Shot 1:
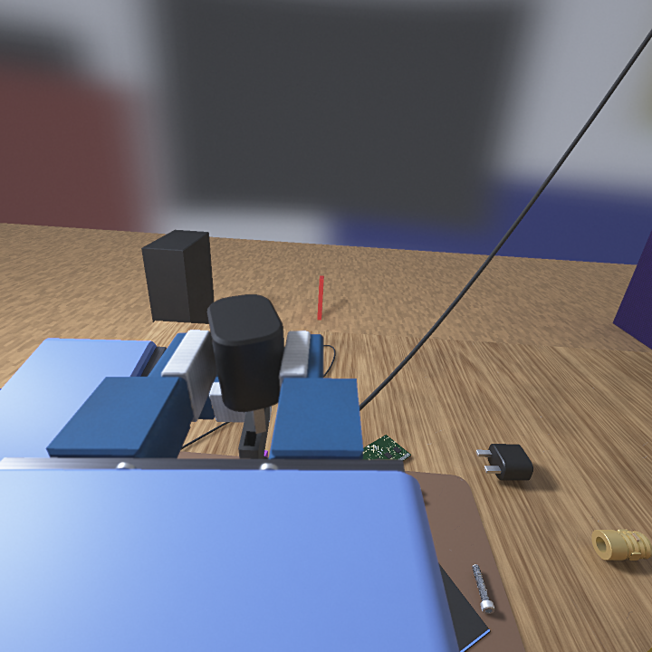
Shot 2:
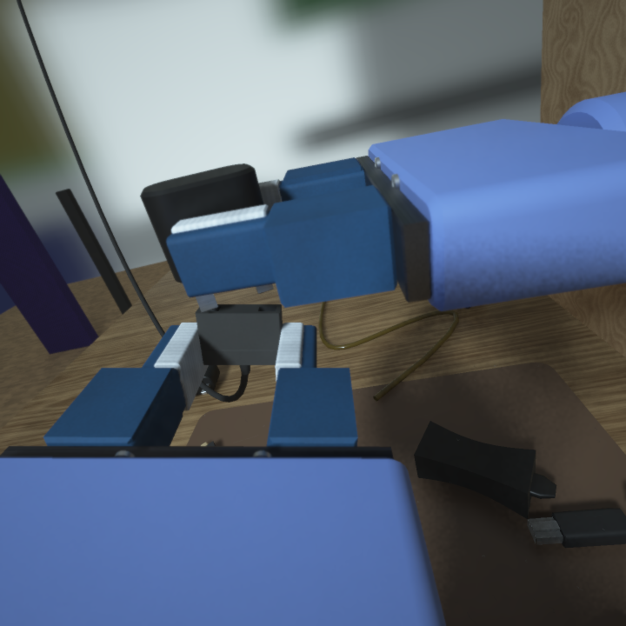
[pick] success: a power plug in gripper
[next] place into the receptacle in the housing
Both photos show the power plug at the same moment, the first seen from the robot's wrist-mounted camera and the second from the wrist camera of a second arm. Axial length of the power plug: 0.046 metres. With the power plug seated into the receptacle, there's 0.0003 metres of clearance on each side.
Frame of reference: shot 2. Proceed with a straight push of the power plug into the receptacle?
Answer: No. Swing the power plug's tail end 11° to the right, pivoting on its tip. Twist it 21° clockwise, as seen from its tail end. Then push it straight in.
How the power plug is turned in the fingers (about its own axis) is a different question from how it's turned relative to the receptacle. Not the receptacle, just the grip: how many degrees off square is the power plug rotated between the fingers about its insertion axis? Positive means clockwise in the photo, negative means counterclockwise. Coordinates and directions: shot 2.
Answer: -21°
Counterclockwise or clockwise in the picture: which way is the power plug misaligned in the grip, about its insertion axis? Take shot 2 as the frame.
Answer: counterclockwise
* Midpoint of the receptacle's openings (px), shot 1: (254, 416)
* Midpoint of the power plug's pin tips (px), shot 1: (254, 409)
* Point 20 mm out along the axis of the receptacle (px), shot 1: (252, 385)
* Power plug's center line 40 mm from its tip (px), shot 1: (245, 329)
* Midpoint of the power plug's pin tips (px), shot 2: (237, 299)
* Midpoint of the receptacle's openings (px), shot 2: (239, 308)
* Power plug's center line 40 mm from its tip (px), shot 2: (203, 195)
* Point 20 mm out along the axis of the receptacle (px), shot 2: (234, 259)
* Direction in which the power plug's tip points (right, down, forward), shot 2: [0.18, 0.86, 0.48]
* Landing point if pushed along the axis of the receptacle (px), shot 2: (238, 308)
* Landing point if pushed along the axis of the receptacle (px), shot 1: (254, 415)
